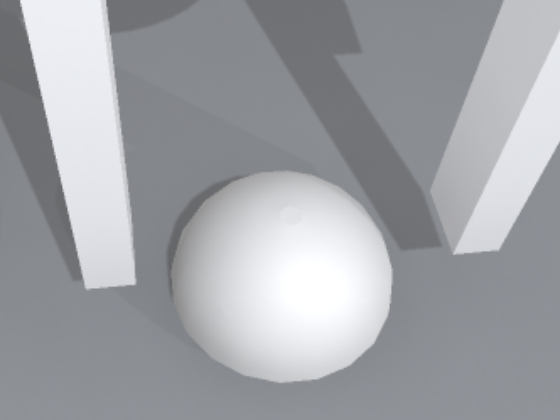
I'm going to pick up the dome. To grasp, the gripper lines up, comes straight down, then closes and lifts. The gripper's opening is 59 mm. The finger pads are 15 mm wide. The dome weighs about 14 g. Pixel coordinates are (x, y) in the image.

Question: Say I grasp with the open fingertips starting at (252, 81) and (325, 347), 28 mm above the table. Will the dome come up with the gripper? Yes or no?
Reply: No
